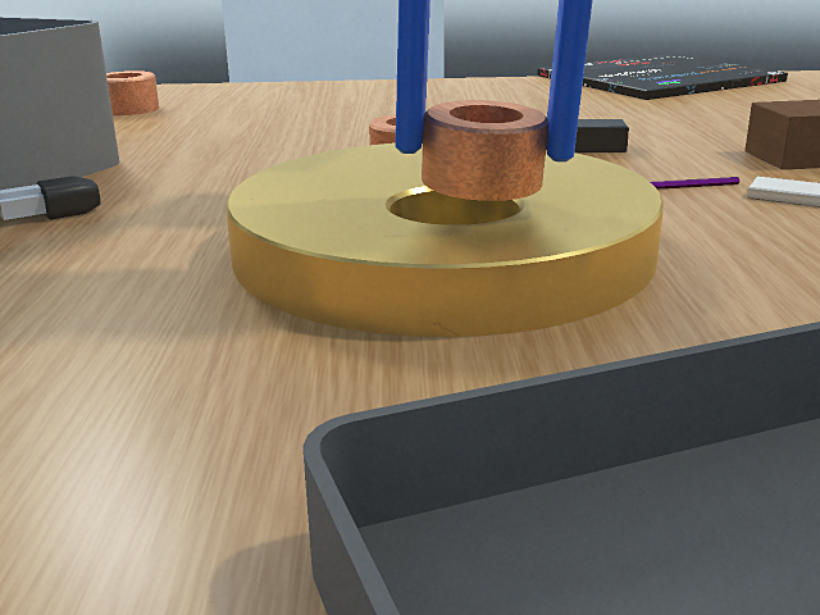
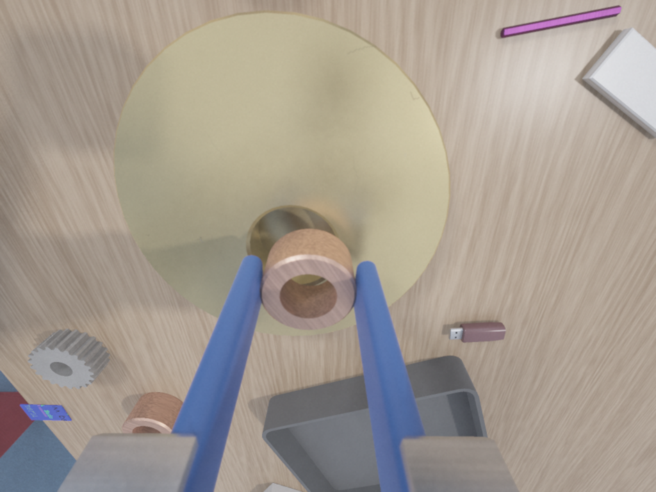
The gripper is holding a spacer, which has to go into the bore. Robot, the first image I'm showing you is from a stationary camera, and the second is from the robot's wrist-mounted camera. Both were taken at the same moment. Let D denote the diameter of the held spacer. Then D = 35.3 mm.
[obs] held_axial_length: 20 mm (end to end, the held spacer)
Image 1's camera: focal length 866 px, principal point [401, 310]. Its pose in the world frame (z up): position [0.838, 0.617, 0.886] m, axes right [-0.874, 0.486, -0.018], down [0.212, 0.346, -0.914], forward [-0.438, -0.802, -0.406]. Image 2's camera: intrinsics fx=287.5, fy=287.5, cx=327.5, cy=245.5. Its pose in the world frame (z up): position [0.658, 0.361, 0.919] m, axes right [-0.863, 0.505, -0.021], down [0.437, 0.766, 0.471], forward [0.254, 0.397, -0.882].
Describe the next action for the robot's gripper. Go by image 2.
Tilt the spacer's rear end 3.2° left and 2.1° to the near side, pivoting on its leading end. Shift the spacer 8.3 mm left and 1.7 mm to the near side. Then push it straight in.
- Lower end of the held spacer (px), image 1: [481, 180]
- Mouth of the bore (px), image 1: [454, 203]
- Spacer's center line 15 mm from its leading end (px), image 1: [485, 129]
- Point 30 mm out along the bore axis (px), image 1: [455, 102]
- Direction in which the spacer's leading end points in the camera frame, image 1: [-0.03, 0.89, 0.45]
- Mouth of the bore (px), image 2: [293, 250]
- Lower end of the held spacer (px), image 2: [310, 266]
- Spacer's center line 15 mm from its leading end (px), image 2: [308, 289]
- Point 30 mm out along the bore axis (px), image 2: [282, 292]
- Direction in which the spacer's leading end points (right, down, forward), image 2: [-0.03, -0.51, 0.86]
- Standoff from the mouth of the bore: 7.8 mm
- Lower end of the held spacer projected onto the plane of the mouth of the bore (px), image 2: [311, 256]
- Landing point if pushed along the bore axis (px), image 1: [481, 206]
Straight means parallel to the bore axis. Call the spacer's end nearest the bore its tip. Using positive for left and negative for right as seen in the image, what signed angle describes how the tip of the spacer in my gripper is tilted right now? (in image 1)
2.8°
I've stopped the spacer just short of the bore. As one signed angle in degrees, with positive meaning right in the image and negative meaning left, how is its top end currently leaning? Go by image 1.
2.8°
